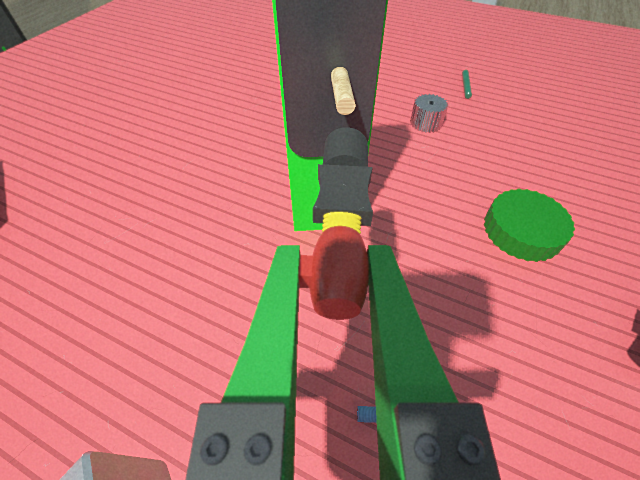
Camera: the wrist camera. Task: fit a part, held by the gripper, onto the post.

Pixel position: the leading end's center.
(346, 145)

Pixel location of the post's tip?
(345, 106)

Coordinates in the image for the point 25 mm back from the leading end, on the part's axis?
(343, 187)

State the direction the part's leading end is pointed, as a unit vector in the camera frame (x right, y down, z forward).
[0.08, -0.79, 0.61]

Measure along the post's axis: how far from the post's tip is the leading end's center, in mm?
28 mm

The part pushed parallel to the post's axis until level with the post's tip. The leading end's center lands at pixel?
(339, 107)

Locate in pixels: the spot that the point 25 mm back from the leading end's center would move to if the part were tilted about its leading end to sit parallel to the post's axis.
(354, 187)

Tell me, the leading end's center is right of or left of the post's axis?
left

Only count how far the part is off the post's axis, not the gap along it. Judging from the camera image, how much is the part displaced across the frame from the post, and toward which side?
3 mm toward the left

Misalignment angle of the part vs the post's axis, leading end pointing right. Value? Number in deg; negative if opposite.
9

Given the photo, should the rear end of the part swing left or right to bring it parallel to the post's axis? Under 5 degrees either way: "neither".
right

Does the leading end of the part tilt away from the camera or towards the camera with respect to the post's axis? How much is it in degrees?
2 degrees away
